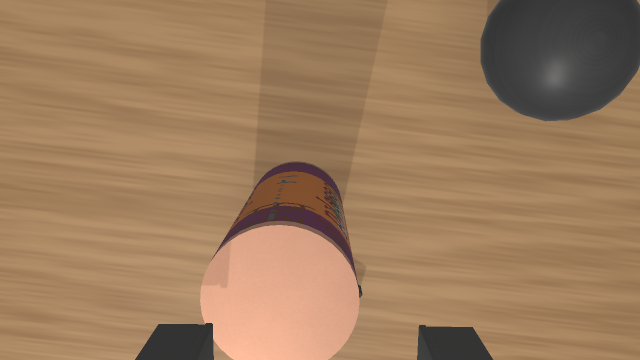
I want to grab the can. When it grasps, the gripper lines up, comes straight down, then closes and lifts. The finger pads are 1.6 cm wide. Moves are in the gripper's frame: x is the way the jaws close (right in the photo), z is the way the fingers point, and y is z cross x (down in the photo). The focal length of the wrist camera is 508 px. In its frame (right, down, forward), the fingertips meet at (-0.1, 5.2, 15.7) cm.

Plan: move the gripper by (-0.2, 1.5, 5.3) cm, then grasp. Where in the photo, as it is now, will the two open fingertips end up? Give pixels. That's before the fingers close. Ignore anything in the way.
(234, 314) and (385, 316)

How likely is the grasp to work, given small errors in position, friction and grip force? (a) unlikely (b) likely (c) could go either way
a
